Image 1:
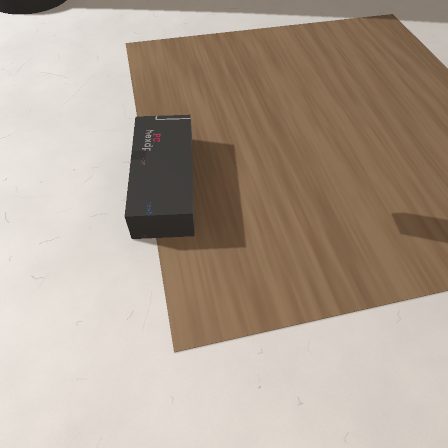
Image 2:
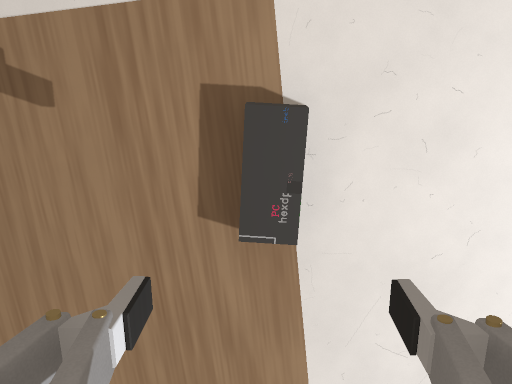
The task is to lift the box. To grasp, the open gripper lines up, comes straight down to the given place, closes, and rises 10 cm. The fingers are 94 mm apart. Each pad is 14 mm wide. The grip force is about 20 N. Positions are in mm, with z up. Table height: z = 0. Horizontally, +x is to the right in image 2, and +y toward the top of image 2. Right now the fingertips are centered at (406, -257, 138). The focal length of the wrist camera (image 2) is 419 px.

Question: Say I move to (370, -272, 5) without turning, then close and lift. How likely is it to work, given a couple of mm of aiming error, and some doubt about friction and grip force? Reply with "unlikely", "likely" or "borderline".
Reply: unlikely

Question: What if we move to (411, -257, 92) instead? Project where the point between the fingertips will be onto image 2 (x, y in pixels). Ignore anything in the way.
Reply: (280, 248)

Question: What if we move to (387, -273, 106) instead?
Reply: (230, 290)

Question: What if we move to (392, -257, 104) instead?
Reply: (240, 256)

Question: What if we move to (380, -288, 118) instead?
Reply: (212, 331)

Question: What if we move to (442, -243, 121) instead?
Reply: (355, 246)

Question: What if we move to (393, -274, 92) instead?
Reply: (245, 278)

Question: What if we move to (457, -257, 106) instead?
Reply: (379, 261)
